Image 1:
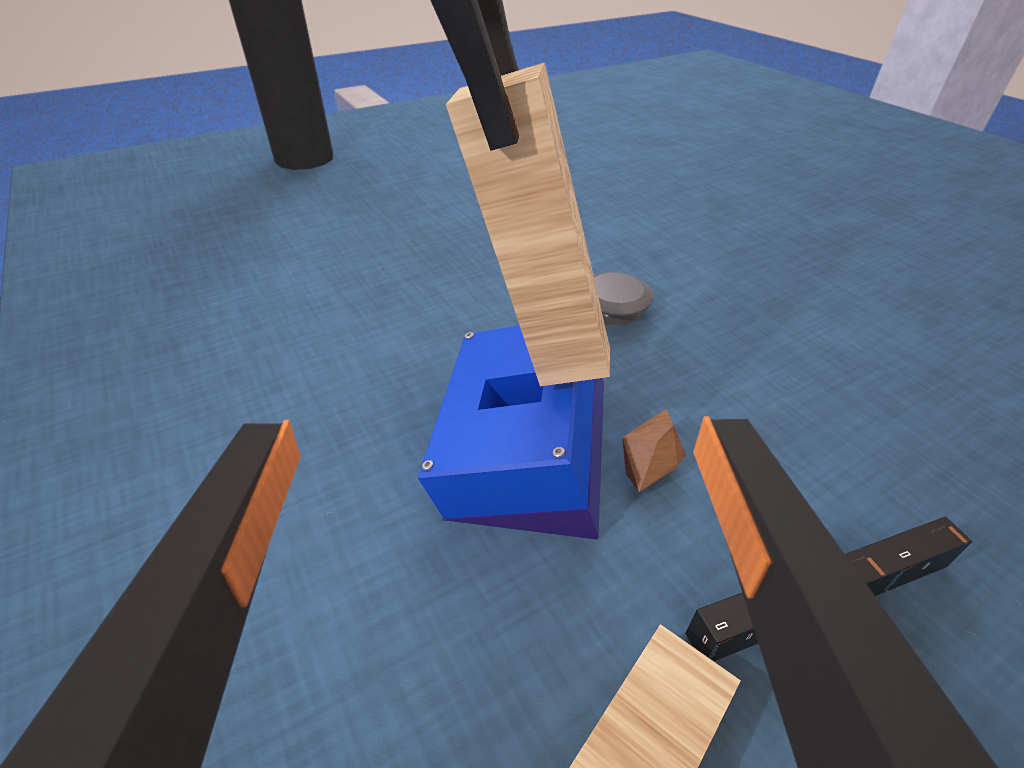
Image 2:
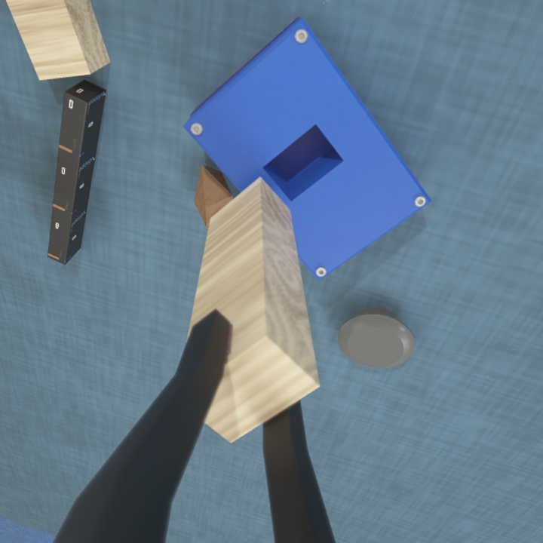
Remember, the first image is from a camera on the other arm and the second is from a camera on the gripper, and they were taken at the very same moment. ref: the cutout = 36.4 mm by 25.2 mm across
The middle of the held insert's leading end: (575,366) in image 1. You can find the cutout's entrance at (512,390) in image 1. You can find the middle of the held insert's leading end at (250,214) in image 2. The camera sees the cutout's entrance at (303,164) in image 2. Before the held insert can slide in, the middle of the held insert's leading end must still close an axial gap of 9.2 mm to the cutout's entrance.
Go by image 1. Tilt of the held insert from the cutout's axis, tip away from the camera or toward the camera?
Toward
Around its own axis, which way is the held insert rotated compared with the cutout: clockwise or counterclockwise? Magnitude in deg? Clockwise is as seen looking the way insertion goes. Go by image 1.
1 degree counterclockwise
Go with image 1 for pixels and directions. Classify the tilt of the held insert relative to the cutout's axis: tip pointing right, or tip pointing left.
Left
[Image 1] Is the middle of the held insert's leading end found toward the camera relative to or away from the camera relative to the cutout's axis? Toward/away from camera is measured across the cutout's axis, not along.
Toward
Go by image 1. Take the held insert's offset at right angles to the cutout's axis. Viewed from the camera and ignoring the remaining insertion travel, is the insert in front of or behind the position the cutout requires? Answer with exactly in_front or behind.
in_front
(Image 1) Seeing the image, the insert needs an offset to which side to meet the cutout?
The left
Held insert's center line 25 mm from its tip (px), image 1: (564,328)
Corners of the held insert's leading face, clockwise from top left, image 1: (544,357), (609,347), (609,376), (540,386)
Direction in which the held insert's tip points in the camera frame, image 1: [0.28, 0.76, 0.59]
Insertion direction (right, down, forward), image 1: [0.30, 0.73, 0.61]
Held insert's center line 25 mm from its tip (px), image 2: (249,233)
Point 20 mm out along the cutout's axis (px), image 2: (305,174)
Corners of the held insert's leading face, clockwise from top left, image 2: (210,218), (260,176), (290,210), (240,248)
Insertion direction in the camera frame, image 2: [0.00, -0.45, 0.89]
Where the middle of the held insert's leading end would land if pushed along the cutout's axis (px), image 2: (250,208)
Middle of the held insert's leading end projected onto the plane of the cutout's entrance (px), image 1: (579,379)
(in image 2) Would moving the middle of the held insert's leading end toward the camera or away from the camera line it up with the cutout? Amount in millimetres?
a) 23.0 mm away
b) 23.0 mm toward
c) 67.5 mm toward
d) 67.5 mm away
b
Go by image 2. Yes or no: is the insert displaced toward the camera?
No
